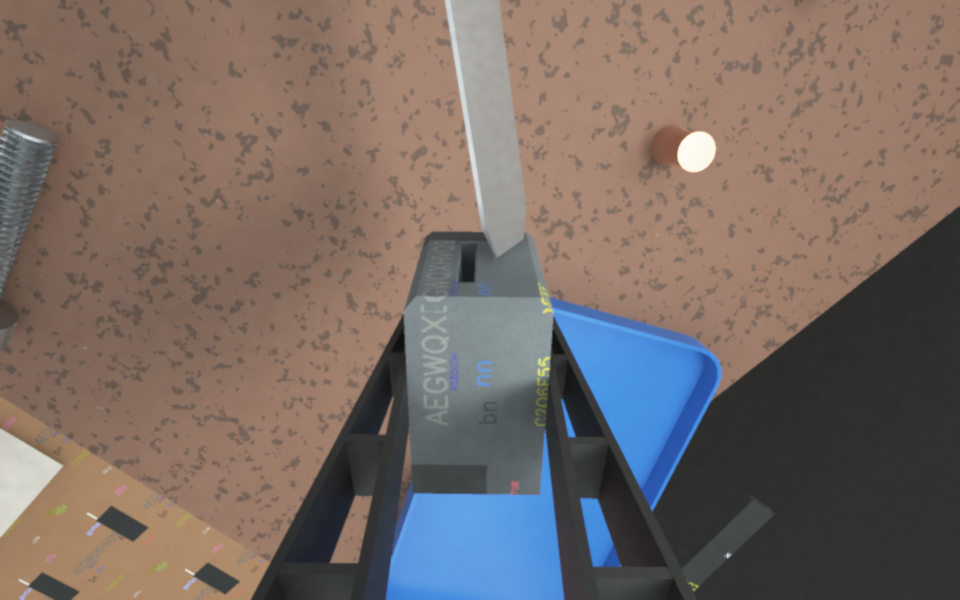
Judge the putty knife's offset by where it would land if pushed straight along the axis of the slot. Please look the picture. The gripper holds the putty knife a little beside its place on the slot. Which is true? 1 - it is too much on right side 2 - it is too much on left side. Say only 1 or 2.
1

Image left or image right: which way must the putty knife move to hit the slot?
Image left

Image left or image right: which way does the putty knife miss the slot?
Image right

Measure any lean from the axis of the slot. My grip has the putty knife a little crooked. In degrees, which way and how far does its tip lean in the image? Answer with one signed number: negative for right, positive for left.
-10°

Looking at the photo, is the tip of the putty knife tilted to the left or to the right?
To the right.

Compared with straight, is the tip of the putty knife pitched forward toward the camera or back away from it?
The tip is pitched forward toward the camera.

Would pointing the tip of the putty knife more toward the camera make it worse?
Yes

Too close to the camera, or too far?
Too far.

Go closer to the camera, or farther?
Closer.

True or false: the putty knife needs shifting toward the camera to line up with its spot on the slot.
True
